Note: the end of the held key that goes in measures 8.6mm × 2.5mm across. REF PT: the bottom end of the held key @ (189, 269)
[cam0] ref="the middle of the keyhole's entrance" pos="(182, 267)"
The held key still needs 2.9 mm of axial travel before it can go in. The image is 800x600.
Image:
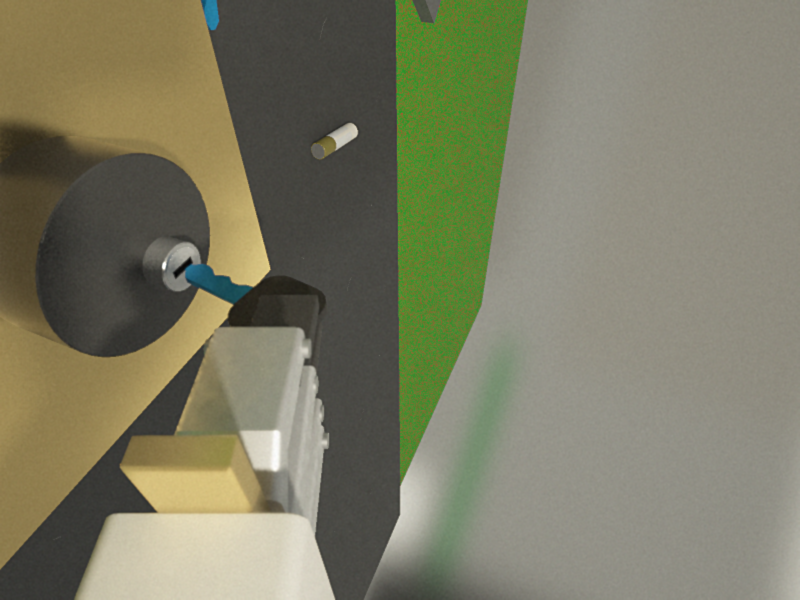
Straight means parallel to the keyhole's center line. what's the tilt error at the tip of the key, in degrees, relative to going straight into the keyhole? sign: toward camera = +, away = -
-6°
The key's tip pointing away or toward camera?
away
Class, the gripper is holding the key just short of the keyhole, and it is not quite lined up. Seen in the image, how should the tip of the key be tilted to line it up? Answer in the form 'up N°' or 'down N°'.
down 6°
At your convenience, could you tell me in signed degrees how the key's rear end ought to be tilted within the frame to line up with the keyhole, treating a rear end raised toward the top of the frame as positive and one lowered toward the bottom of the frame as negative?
+6°
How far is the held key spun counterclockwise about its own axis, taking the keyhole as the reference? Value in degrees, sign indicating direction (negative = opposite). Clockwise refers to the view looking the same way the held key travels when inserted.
0
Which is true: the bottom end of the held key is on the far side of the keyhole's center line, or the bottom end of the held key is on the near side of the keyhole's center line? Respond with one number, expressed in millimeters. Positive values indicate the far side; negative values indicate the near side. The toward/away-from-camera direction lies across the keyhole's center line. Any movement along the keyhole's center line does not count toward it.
-0.1
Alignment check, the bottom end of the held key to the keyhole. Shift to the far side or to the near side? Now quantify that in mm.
far side, 0.1 mm
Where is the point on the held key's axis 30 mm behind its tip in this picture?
(254, 300)
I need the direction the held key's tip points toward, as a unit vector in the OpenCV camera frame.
[-0.85, -0.35, 0.38]
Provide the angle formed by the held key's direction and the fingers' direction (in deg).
59°
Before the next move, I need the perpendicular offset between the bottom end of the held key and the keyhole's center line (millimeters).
0.1 mm
